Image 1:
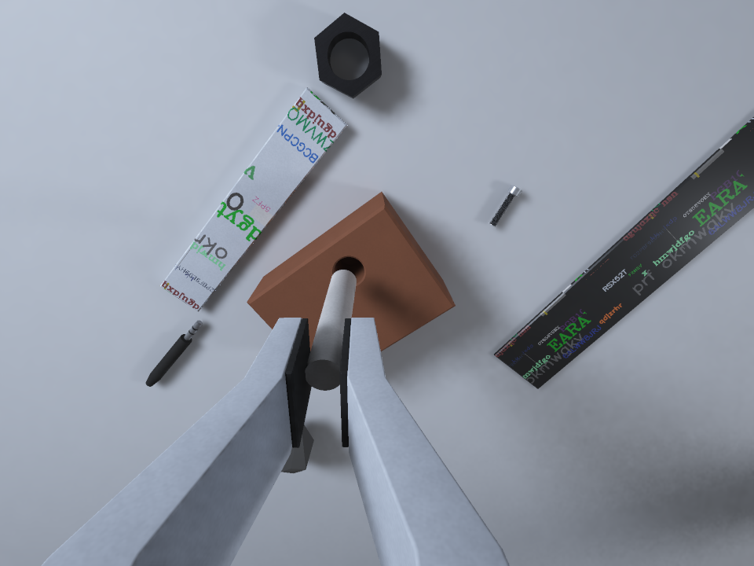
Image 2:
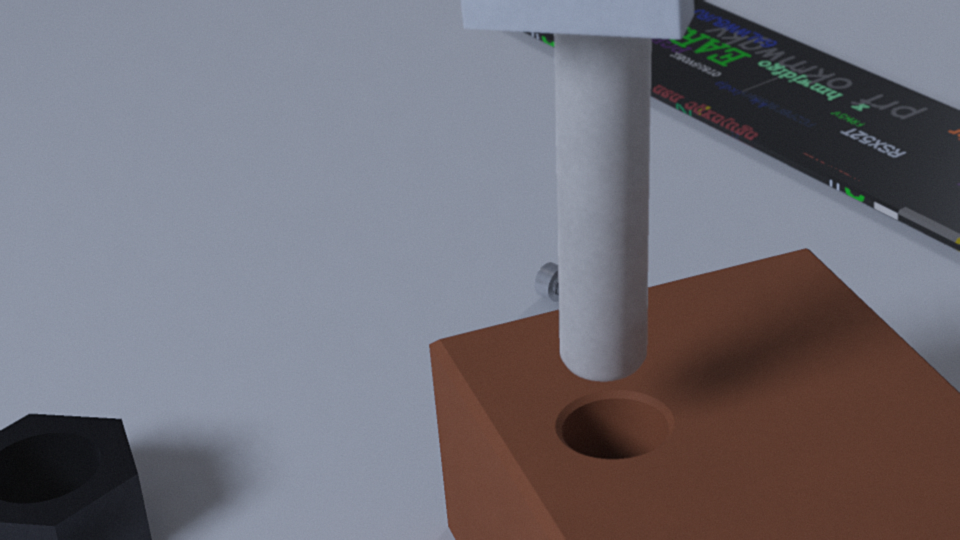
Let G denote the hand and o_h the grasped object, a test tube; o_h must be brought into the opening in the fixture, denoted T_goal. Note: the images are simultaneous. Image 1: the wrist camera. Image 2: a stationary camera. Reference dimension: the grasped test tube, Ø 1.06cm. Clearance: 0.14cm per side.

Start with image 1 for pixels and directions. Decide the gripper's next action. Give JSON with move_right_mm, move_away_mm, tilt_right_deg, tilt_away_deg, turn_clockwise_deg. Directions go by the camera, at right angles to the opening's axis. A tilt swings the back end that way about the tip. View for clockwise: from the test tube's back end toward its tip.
{"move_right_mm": 1.8, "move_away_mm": 0.3, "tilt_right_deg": 2, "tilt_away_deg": -3, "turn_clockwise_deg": 0}
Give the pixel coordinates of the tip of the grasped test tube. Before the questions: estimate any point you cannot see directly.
[343, 280]
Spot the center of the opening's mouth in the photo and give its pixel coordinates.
[349, 272]
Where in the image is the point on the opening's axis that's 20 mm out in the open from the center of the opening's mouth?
[347, 290]
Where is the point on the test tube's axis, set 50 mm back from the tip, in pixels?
[328, 351]
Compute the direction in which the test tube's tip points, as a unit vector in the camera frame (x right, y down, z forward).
[0.02, -0.43, 0.90]
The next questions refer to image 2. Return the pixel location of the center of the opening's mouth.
[614, 423]
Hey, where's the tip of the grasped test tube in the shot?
[603, 357]
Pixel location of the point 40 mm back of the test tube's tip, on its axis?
[602, 63]
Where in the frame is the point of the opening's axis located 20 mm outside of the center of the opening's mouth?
[608, 287]
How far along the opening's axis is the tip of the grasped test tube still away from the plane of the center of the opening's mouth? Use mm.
11 mm
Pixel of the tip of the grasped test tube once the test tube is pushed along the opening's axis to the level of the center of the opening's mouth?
[607, 431]
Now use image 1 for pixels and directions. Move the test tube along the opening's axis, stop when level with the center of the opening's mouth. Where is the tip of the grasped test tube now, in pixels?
[345, 270]
